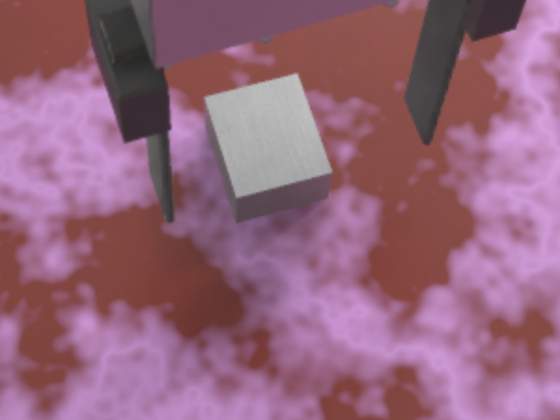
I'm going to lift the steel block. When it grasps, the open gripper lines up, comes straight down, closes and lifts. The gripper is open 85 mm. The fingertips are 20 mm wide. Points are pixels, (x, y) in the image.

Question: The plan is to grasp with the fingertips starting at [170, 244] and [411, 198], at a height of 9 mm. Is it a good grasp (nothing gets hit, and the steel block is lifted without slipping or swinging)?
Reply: No.
